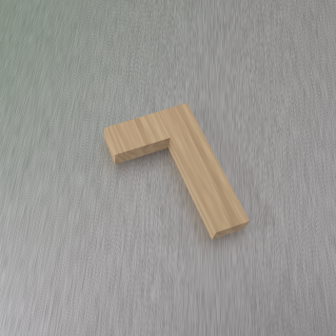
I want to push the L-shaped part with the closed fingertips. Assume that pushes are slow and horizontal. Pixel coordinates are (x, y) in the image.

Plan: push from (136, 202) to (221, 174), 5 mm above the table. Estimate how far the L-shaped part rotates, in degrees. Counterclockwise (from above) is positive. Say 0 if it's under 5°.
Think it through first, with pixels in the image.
In the image, it goes mostly right.
The center of mass is at (179, 158).
The push's line passes below the center of mass.
Pushing right, below the center of mass, turns it counterclockwise.
Answer: 39
